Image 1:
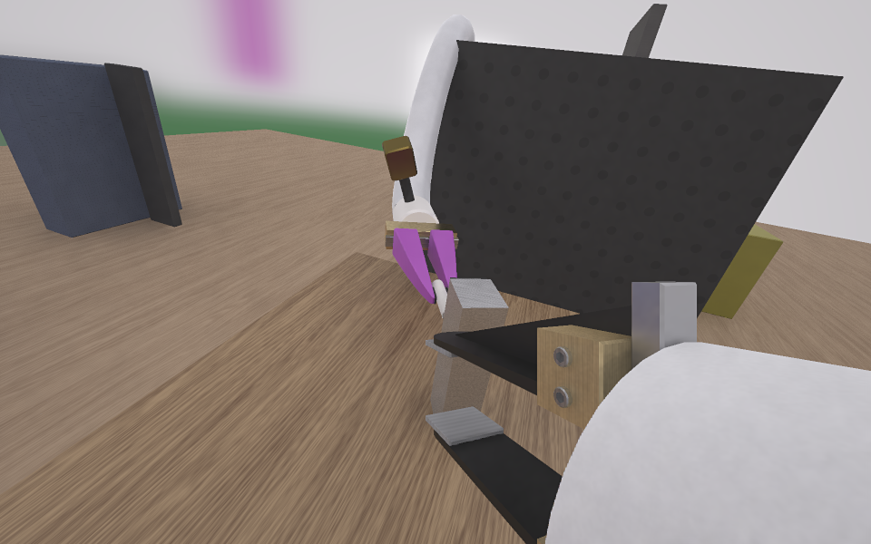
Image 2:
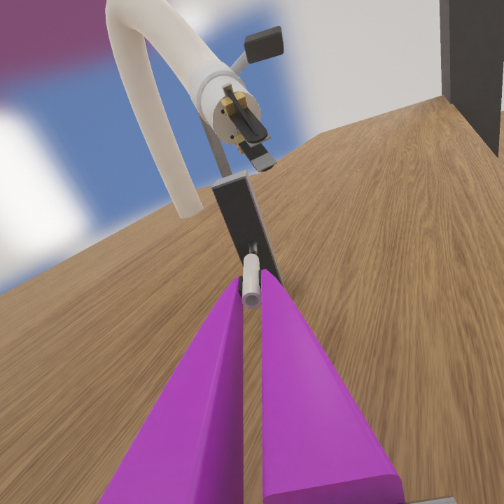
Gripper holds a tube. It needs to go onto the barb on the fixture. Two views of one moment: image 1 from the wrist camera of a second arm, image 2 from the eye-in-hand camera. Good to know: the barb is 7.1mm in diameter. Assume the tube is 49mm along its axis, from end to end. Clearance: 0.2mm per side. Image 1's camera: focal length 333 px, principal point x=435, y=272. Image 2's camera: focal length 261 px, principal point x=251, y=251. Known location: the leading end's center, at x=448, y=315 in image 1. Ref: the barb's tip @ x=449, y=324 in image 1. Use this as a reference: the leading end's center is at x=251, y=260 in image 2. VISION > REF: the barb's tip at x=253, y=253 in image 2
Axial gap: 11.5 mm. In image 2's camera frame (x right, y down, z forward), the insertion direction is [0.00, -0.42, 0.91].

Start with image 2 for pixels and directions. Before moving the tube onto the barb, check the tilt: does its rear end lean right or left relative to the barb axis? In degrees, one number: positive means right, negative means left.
0
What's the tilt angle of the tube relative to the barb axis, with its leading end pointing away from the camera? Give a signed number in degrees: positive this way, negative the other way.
-1
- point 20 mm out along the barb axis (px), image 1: x=444, y=309
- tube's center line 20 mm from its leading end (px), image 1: x=443, y=301
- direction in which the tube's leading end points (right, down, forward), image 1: [0.18, 0.48, -0.86]
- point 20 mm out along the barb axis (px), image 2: x=253, y=265
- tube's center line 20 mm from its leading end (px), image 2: x=251, y=274
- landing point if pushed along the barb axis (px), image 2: x=251, y=253
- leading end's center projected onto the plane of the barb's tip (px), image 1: x=451, y=323
